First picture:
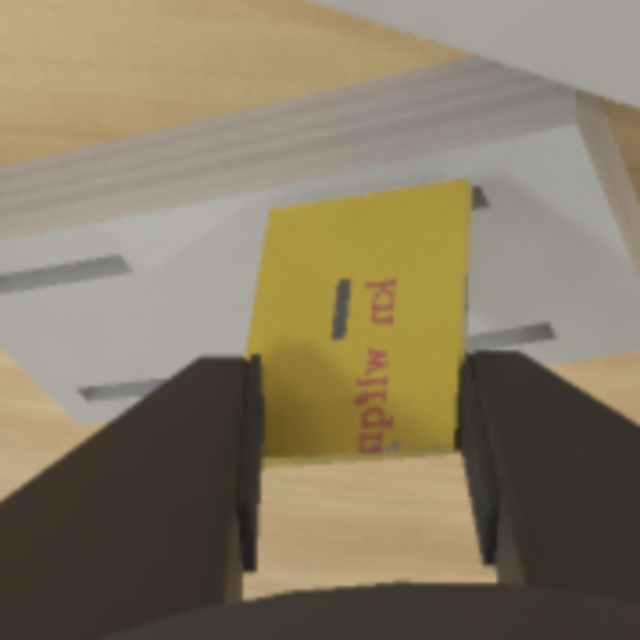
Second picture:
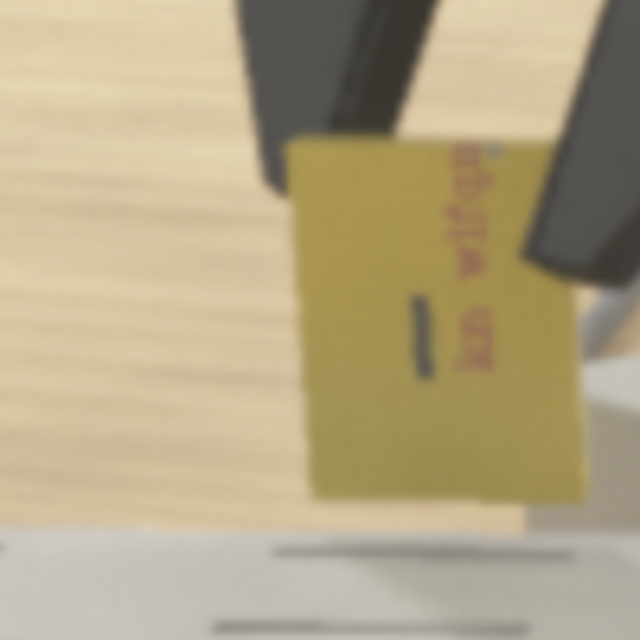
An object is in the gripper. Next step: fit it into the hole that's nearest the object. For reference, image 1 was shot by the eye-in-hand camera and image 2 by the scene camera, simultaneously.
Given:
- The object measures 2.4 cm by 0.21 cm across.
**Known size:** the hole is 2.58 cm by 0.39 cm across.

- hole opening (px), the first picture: (382, 216)
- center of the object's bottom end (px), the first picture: (368, 198)
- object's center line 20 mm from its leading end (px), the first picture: (351, 354)
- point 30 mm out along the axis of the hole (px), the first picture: (352, 433)
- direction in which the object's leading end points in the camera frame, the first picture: [0.06, -0.73, 0.68]
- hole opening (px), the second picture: (423, 553)
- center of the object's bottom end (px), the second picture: (449, 500)
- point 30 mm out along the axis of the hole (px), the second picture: (415, 204)
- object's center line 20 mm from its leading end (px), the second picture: (435, 277)
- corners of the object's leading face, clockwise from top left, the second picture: (315, 496), (589, 497), (585, 504), (310, 504)
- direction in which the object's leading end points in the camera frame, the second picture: [0.05, 0.96, 0.27]
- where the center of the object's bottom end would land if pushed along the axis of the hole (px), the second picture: (450, 536)
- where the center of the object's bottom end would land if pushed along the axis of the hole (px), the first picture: (371, 178)
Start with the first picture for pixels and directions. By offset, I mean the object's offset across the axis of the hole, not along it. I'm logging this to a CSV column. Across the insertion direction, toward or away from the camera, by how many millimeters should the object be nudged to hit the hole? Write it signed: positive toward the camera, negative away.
-6.4
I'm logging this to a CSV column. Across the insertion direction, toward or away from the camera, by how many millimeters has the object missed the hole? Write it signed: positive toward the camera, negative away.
6.4
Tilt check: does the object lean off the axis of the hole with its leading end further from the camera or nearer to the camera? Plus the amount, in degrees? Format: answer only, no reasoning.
6° nearer
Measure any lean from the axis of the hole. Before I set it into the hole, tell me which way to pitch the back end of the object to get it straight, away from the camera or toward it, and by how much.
Toward the camera by 6°
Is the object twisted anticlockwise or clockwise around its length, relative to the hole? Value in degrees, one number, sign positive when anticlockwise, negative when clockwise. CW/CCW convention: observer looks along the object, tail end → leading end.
-2
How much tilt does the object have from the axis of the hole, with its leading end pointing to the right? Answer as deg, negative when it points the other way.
-2
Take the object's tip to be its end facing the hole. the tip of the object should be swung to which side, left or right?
right
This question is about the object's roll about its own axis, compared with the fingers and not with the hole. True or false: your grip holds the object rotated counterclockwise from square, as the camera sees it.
True
